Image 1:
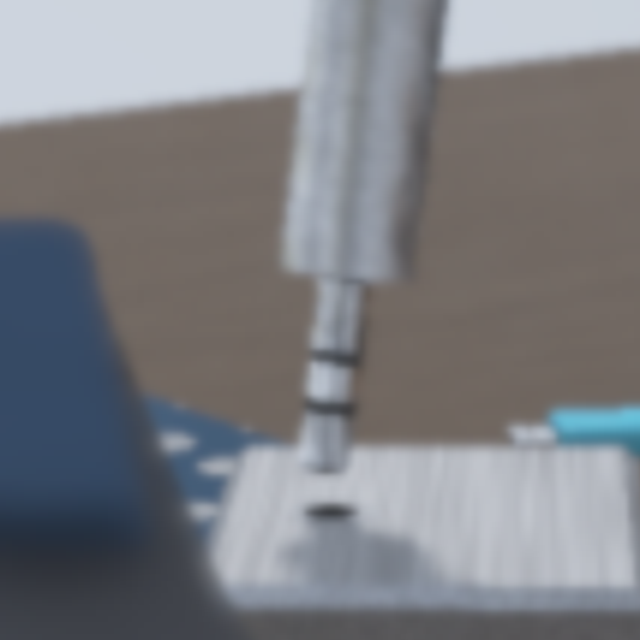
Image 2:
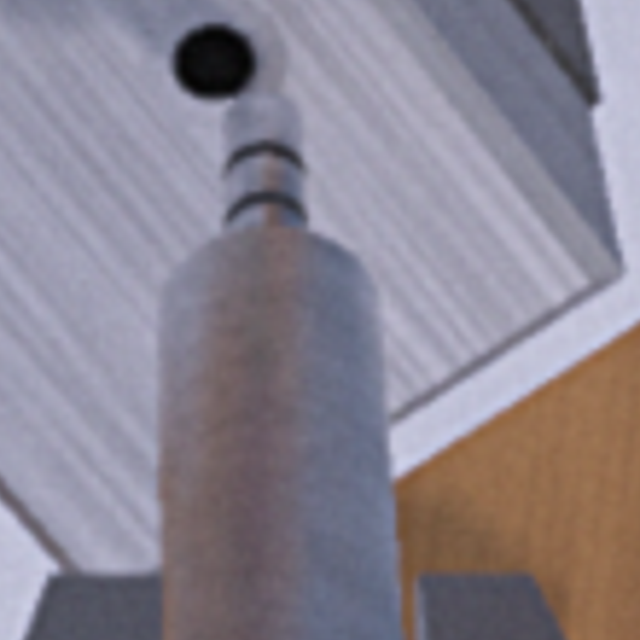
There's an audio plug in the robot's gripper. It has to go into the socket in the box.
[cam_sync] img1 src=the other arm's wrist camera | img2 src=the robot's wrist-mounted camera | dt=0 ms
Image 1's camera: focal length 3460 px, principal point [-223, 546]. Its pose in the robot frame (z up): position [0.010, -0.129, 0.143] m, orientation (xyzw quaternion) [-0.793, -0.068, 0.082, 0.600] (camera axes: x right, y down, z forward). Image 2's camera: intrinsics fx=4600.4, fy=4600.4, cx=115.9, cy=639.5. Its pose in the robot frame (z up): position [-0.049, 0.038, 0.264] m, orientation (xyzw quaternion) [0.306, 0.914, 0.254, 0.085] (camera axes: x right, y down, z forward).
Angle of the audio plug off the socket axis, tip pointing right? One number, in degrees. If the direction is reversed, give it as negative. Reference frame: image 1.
-7
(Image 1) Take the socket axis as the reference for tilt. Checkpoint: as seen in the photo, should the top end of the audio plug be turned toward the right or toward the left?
left
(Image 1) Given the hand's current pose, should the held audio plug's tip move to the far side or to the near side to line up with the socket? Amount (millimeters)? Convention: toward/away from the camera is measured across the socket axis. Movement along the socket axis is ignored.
Near side, 2.5 mm
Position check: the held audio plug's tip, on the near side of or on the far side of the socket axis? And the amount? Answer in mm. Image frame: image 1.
Far side, 2.5 mm
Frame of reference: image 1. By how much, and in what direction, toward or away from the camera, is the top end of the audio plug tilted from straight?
8° away from the camera
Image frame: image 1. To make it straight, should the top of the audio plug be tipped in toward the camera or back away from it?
It should be tipped 8 degrees in toward the camera.
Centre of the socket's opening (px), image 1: [331, 512]
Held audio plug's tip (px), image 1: [323, 472]
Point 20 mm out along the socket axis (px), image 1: [330, 230]
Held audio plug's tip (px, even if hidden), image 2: [262, 117]
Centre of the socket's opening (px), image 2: [214, 62]
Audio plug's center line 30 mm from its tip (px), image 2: [278, 571]
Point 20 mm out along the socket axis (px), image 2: [223, 267]
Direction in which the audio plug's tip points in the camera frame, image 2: [0.00, -0.67, 0.75]
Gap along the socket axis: 2.2 mm
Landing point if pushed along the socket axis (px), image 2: [261, 95]
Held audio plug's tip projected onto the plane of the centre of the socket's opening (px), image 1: [323, 502]
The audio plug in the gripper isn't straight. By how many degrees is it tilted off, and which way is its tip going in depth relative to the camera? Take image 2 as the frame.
11°, tip toward the camera
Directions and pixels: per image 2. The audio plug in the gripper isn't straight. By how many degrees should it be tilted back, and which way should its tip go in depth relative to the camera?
11°, tip away from the camera
